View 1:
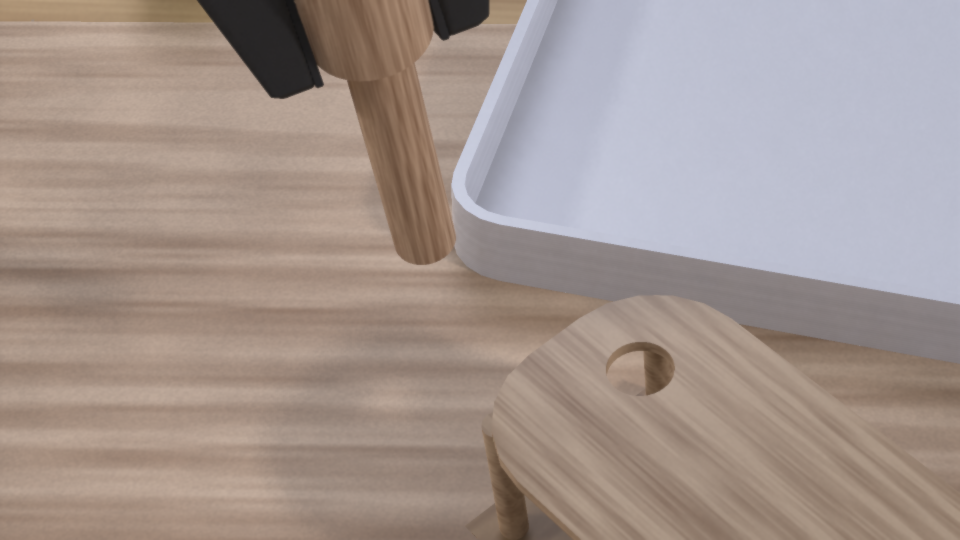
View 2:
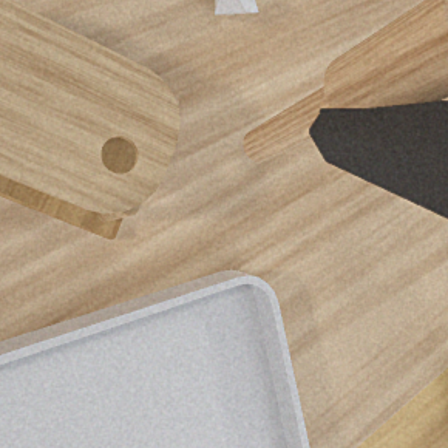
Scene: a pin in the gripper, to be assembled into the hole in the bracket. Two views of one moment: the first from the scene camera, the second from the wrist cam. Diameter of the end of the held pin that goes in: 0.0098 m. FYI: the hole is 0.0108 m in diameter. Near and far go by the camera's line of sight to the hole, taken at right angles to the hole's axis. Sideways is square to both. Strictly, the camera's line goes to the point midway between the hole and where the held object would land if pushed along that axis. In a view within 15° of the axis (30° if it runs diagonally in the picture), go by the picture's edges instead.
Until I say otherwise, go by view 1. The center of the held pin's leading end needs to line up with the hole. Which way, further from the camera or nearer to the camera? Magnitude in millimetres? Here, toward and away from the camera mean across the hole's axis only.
18.6 mm nearer

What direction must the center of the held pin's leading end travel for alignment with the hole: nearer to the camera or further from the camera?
nearer

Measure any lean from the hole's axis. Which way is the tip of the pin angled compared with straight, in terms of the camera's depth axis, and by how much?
Away from the camera, 4°

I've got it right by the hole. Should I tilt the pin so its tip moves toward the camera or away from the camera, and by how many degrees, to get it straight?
Tip toward the camera, 4°

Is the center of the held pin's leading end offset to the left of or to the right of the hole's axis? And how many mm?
30.8 mm left

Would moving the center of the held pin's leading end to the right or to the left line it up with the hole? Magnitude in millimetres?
30.8 mm right

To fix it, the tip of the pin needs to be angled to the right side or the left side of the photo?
It needs to be angled to the left side.
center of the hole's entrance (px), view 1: (640, 368)
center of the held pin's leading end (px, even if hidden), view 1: (425, 242)
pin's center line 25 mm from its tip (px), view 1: (398, 137)
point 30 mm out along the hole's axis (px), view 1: (632, 239)
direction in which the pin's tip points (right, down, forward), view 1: [0.14, 0.60, 0.79]
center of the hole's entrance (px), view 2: (119, 154)
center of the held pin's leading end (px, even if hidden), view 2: (257, 146)
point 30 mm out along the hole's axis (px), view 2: (153, 133)
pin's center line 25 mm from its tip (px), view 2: (304, 120)
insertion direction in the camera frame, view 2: [-0.41, 0.26, 0.87]
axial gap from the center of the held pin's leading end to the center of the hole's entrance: 15.2 mm
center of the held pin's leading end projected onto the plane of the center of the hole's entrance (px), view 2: (234, 155)
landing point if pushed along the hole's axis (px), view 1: (437, 304)

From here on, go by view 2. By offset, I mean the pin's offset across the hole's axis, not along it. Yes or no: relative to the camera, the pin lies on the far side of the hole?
Yes

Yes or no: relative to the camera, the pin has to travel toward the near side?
Yes
